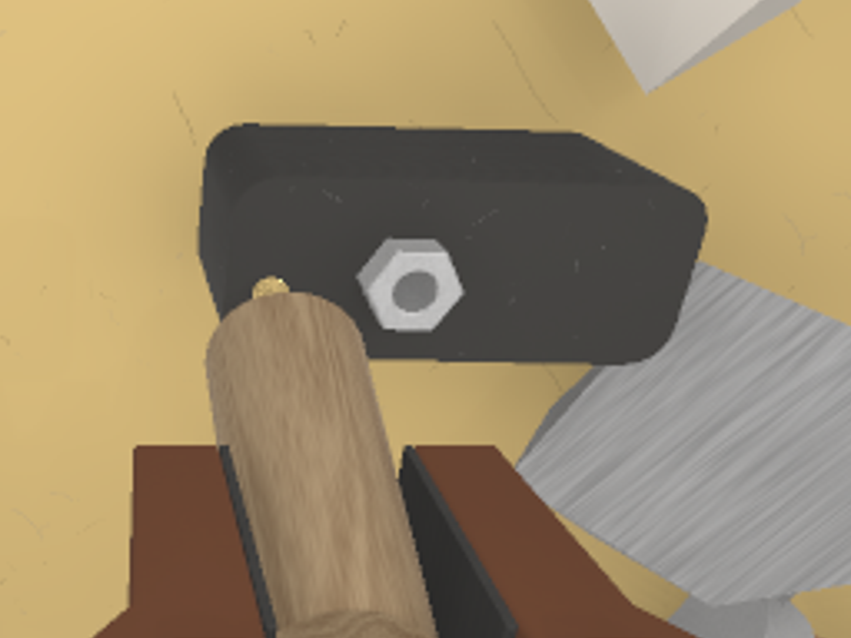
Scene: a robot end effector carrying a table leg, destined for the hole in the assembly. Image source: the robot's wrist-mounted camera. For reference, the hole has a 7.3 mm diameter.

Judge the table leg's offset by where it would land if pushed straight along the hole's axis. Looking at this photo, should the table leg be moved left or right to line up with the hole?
It should be moved right.
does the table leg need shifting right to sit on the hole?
yes
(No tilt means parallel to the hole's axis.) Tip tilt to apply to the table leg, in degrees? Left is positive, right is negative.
+5°
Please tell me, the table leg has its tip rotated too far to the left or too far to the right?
Too far to the right.
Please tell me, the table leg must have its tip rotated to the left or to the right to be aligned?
To the left.
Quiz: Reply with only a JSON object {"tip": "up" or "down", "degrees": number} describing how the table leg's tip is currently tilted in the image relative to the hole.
{"tip": "up", "degrees": 5}
